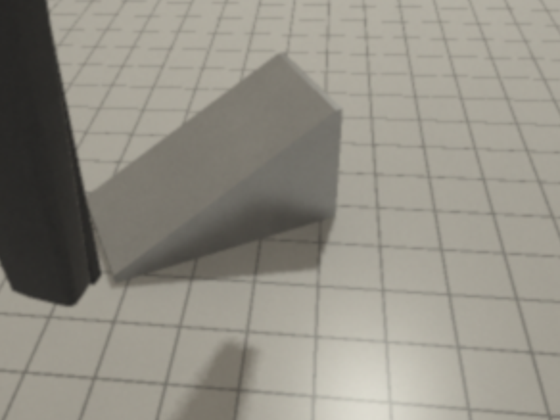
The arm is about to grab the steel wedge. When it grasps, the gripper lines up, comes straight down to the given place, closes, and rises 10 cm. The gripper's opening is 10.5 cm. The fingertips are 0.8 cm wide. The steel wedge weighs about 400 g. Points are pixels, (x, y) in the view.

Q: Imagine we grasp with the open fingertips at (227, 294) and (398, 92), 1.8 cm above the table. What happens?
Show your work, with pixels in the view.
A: Way in: clear.
The fingers overlap it by 2.0 cm from their tips.
They meet a corner or a slope.
That's too steep for friction to hold.
Answer: It slips out as the fingers close.
